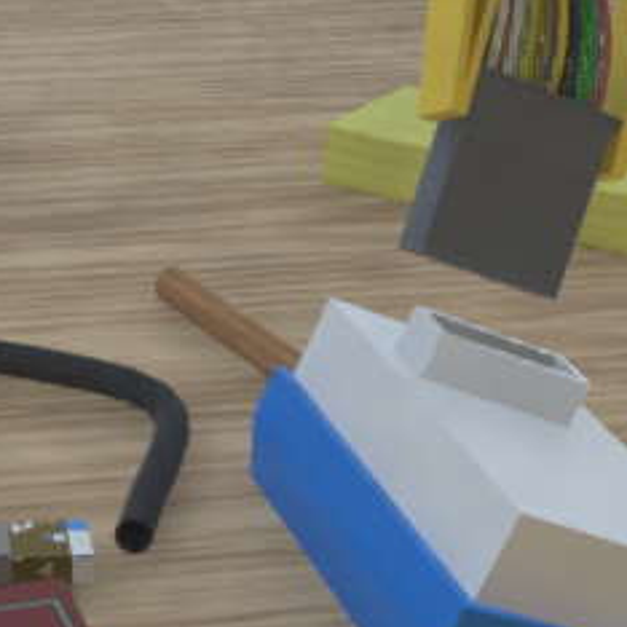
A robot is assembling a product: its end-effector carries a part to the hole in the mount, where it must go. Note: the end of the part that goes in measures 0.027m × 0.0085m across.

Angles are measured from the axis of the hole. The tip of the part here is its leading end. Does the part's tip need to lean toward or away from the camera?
It needs to lean away from the camera.
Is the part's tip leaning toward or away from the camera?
It's leaning toward the camera.
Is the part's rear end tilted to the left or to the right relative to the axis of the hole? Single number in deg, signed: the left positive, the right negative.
+8.7
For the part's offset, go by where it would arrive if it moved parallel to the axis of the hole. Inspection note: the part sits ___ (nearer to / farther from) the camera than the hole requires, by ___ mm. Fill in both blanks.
Nearer to, 7.1 mm
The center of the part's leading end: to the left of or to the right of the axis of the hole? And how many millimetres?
9.2 mm left
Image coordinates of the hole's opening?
(503, 345)
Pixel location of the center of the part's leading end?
(477, 274)
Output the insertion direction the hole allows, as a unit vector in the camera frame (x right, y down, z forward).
[-0.40, 0.81, 0.42]
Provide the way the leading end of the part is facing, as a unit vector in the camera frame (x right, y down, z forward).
[-0.30, 0.93, 0.21]
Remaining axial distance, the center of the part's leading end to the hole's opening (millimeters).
9.6 mm
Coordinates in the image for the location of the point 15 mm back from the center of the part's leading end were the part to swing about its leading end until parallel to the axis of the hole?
(520, 189)
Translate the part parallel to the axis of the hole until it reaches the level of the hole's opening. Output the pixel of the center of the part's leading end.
(450, 328)
